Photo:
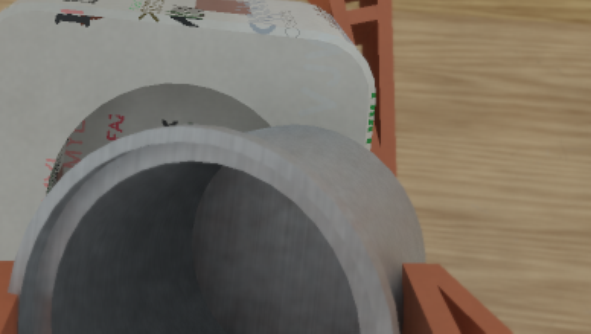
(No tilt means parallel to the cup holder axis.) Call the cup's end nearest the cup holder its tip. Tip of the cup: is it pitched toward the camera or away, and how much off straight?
Away, 10°
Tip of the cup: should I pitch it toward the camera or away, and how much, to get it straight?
Toward, 10°
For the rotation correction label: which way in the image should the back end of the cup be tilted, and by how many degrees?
Right, 19°
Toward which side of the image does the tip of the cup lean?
Right
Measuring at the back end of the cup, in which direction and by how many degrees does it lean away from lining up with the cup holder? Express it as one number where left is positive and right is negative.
+19°
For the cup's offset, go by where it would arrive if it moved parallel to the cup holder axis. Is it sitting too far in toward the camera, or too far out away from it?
Too far out away from it
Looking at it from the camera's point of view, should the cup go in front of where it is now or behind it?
front
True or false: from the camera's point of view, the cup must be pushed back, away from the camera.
False
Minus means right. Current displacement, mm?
-12.0 mm
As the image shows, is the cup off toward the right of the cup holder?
Yes
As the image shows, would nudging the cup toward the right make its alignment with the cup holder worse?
Yes
